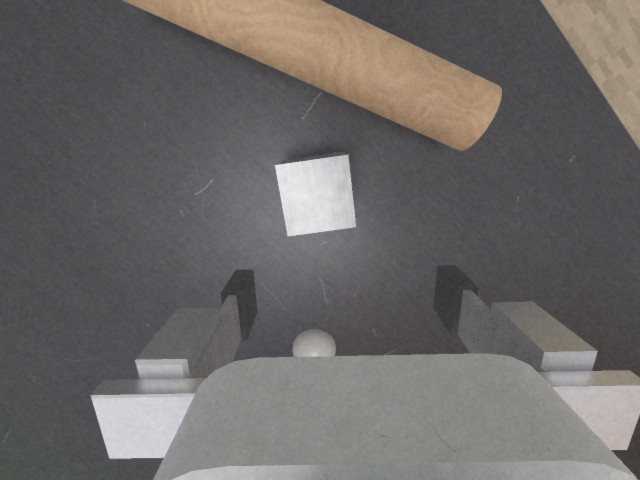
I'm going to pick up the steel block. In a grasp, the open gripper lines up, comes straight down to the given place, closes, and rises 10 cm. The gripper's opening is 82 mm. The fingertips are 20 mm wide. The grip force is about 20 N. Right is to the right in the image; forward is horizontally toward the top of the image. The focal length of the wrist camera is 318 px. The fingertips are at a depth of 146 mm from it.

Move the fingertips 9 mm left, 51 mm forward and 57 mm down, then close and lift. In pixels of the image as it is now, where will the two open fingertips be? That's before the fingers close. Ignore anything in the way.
(254, 168) and (395, 165)

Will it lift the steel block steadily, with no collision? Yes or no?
Yes

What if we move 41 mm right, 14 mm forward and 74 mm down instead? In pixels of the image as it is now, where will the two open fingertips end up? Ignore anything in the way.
(336, 222) and (460, 220)

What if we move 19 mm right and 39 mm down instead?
(301, 260) and (443, 257)

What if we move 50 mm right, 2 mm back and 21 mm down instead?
(359, 277) and (516, 274)

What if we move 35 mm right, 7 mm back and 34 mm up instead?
(335, 352) and (562, 348)
